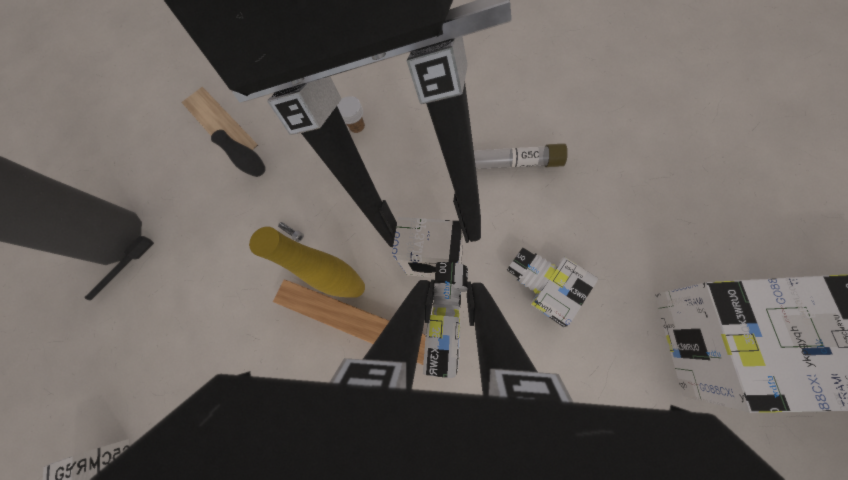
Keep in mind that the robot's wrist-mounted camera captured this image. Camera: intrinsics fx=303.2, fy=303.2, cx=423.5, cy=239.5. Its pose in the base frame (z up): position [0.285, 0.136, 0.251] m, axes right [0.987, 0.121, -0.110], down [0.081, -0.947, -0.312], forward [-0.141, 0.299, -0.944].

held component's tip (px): (448, 266)
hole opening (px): (420, 267)
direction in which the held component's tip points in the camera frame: [0.08, -0.96, 0.28]
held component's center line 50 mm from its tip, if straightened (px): (439, 357)
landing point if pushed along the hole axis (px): (449, 263)
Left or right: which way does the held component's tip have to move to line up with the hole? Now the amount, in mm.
left, 17.0 mm
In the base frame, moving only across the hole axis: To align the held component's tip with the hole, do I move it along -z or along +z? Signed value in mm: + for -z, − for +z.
15.7
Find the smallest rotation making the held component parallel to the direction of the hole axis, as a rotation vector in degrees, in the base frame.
[-5, 0, -2]
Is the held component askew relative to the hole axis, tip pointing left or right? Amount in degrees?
left, 2°
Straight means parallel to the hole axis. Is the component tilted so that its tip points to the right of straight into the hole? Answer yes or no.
no
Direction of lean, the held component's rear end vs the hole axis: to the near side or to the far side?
far side
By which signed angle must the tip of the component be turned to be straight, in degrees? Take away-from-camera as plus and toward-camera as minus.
+4°
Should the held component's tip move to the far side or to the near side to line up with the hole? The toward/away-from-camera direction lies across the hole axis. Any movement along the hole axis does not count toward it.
far side
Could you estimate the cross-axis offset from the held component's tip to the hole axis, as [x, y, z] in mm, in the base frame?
[-18.8, -0.8, -15.7]
